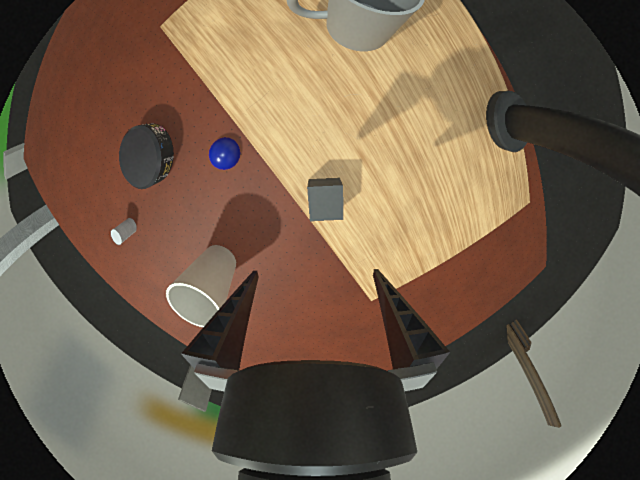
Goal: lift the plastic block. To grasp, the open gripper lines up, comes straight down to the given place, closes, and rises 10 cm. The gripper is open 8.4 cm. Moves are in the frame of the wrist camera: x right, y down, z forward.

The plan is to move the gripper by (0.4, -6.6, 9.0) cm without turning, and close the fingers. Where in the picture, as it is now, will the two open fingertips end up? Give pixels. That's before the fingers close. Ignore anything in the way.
(284, 203) and (357, 202)

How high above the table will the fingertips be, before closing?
1.7 cm

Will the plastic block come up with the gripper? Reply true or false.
true
